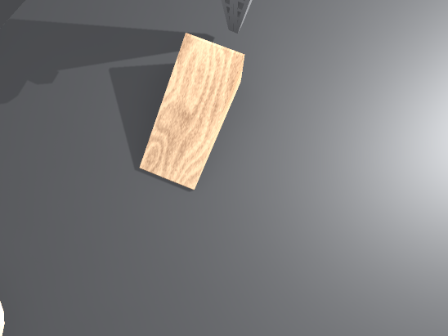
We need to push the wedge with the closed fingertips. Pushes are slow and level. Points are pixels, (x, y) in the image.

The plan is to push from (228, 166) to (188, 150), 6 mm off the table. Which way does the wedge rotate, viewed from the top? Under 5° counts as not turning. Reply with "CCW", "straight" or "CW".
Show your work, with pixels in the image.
In the image, it goes mostly left.
The center of mass is at (197, 101). Projected to the push's height, it's at (198, 105).
The push's line passes below the center of mass.
Pushing left, below the center of mass, turns it clockwise.
Answer: CW
